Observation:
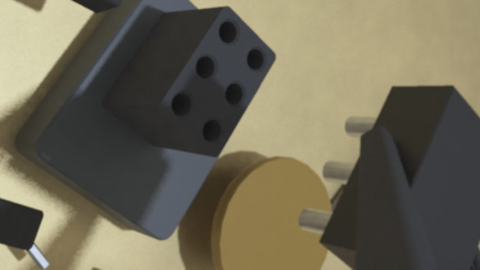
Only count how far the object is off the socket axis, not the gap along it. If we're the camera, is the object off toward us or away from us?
away from us
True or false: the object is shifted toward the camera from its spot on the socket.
False
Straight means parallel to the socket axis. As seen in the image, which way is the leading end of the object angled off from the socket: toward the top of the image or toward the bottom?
bottom
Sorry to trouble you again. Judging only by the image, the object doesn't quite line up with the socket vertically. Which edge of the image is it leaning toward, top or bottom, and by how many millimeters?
Bottom, 21.8 mm
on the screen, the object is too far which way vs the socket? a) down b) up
a
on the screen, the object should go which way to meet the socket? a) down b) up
b
